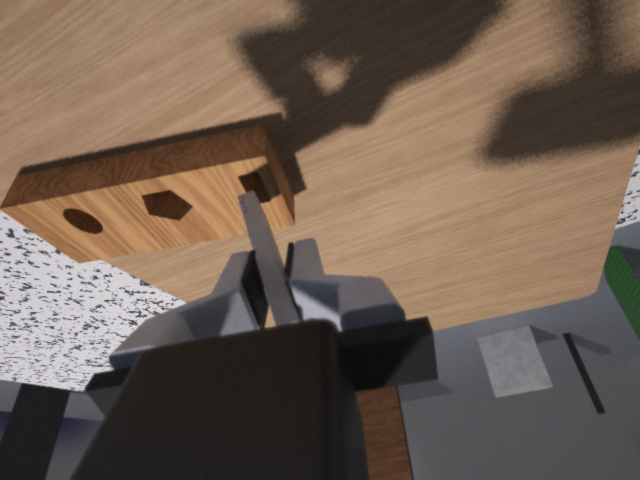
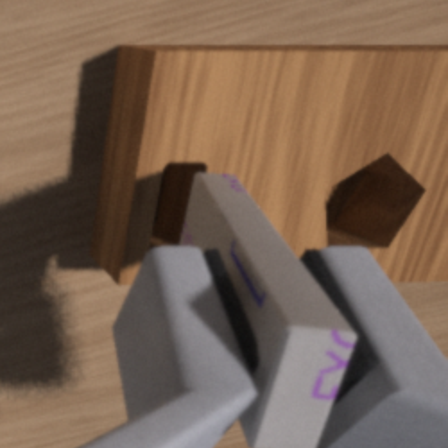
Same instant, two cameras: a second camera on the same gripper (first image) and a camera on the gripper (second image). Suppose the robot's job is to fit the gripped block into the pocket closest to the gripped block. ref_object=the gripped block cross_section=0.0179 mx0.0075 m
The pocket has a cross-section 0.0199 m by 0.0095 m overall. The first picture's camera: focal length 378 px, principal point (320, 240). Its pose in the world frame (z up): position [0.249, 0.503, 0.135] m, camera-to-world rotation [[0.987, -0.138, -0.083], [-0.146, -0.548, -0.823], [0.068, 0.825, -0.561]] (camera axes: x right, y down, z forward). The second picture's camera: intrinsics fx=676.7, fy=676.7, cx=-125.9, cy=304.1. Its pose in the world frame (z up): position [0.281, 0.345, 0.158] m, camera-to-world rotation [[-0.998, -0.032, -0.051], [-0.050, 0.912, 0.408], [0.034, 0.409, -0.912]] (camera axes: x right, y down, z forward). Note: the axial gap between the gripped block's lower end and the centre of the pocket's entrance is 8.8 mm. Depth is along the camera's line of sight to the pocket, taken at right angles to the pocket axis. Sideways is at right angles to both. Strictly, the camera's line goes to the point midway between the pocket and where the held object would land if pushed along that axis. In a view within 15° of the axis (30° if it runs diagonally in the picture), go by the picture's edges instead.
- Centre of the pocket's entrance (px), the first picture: (255, 189)
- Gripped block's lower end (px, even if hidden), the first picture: (252, 206)
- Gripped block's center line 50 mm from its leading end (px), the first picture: (283, 300)
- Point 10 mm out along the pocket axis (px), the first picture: (254, 206)
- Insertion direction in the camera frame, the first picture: [-0.07, -0.82, 0.56]
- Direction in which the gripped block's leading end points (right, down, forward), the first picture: [-0.33, -0.72, 0.62]
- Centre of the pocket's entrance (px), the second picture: (177, 208)
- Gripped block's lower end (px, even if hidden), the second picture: (205, 216)
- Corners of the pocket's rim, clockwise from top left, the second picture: (164, 162), (208, 161), (190, 252), (148, 252)
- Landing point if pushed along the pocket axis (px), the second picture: (185, 204)
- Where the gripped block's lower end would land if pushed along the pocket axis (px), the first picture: (252, 191)
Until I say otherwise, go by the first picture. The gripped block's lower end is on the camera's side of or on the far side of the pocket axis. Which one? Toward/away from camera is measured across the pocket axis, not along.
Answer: Far side
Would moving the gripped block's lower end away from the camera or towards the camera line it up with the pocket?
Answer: Towards
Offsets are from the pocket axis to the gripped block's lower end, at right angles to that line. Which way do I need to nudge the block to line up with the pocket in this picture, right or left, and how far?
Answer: Right, 1.1 mm
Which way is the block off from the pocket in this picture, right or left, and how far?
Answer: Left, 1.1 mm
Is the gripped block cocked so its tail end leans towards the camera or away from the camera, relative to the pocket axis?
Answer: Towards
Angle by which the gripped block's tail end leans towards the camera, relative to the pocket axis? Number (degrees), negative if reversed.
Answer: 9
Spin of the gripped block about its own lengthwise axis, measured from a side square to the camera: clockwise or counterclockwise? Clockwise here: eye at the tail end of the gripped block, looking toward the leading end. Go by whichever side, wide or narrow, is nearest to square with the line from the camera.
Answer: Counterclockwise
